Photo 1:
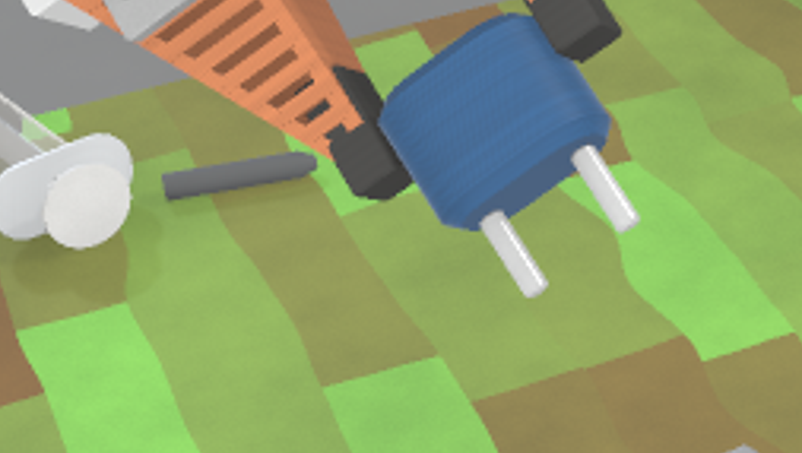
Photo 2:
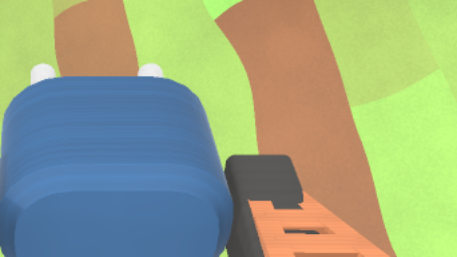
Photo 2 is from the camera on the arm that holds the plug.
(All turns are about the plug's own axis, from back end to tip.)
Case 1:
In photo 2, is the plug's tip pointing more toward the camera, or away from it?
Away

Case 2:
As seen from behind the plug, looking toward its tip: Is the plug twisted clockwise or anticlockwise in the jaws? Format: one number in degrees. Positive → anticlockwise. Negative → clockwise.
0
